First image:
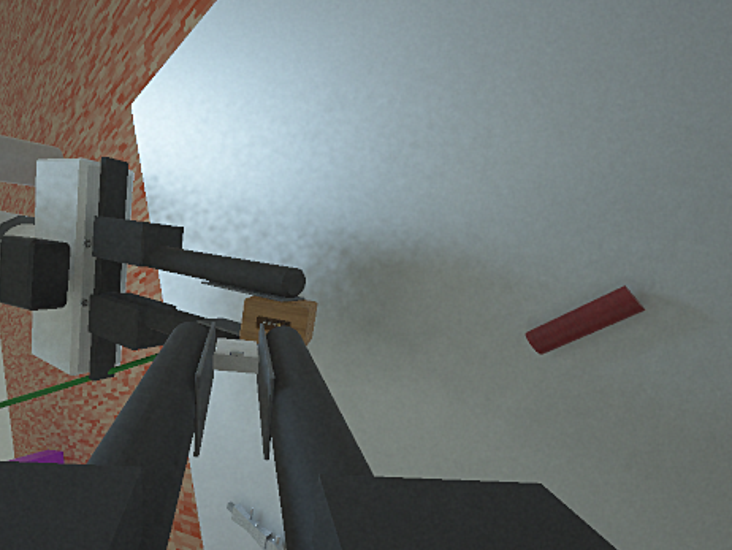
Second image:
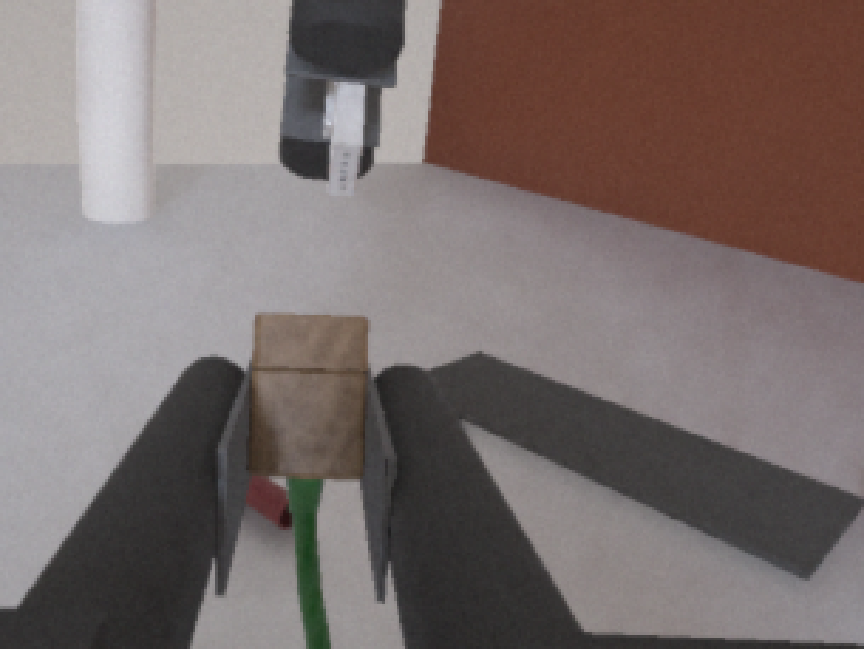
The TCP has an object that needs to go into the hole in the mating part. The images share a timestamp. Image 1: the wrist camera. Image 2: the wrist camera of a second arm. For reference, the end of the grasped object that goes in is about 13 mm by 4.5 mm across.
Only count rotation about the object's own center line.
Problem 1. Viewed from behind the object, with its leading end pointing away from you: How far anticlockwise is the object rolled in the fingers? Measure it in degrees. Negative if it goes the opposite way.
-2
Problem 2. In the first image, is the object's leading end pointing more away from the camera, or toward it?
away
